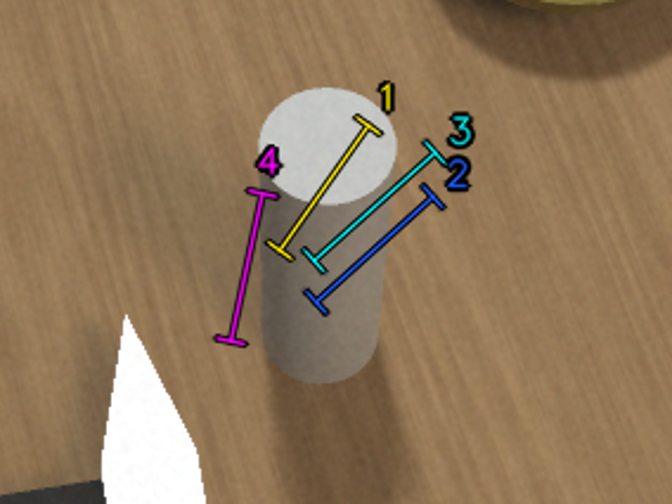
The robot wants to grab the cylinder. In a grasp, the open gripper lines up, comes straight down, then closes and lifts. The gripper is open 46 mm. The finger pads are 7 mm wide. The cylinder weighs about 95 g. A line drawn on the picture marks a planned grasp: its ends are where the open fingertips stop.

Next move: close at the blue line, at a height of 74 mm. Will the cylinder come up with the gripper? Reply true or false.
false
